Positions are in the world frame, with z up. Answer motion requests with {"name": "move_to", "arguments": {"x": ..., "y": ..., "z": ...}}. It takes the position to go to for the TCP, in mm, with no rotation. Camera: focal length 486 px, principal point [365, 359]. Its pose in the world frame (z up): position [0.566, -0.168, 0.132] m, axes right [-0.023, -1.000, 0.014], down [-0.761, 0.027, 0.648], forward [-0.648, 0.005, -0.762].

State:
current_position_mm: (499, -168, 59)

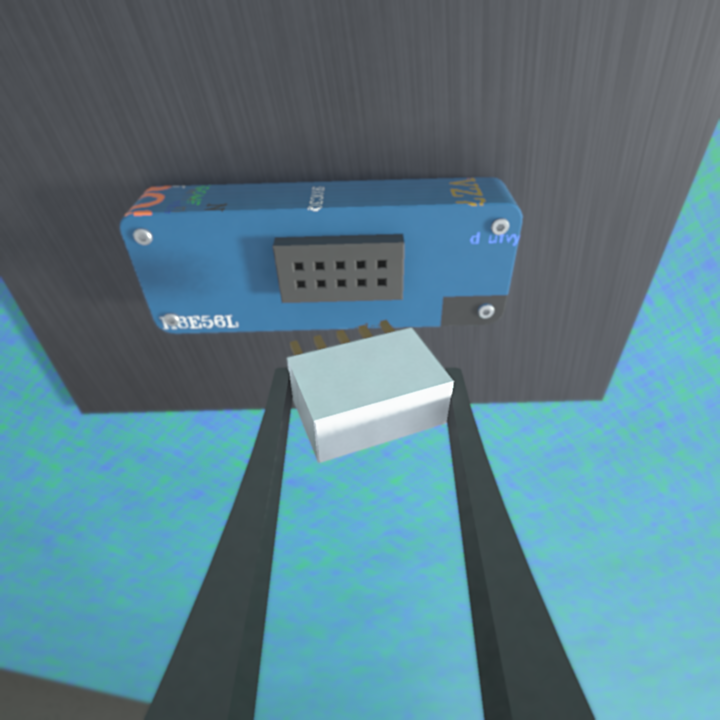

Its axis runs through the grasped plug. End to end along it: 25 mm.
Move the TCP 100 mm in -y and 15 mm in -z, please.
{"name": "move_to", "arguments": {"x": 499, "y": -268, "z": 44}}
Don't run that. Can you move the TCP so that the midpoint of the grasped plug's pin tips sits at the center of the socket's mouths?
{"name": "move_to", "arguments": {"x": 503, "y": -168, "z": 37}}
